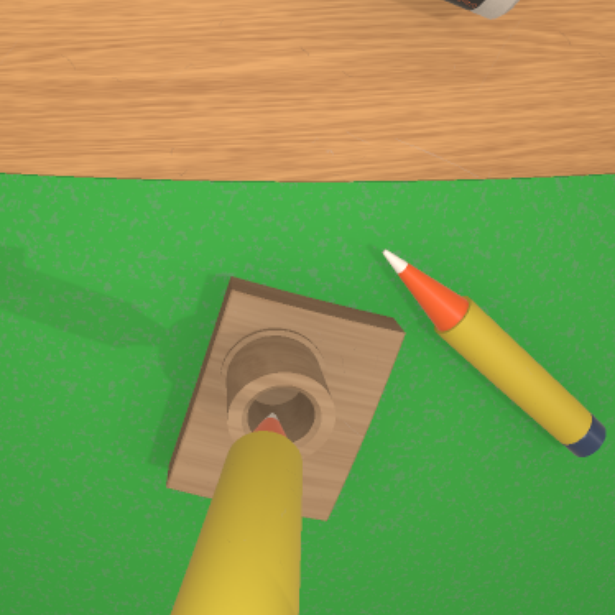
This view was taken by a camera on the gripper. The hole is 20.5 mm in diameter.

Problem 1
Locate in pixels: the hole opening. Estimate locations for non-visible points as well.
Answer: (281, 419)
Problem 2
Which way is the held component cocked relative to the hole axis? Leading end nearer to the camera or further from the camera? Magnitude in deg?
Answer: Further, 10.9°
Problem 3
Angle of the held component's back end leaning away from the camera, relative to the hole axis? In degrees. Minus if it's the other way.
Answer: -10.9
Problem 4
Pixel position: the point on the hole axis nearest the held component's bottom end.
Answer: (283, 427)
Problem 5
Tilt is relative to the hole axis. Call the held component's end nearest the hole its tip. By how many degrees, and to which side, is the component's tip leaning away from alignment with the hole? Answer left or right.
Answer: 5.6 degrees, right
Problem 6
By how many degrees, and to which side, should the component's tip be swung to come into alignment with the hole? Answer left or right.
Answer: 5.6 degrees, left
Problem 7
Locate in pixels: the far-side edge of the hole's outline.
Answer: (286, 447)
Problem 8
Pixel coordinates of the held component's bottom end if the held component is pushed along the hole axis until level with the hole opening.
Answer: (271, 407)
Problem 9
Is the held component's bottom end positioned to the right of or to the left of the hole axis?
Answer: Left
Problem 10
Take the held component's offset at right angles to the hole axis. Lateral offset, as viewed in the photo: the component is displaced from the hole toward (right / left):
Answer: Left
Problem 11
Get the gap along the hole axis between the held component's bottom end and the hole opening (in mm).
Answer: 5.2 mm
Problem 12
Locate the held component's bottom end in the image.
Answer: (272, 415)
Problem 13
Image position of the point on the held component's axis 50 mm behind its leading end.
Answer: (260, 484)
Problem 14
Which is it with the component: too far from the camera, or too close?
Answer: Too close to the camera, 4.8 mm.
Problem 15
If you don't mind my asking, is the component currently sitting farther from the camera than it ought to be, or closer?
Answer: closer
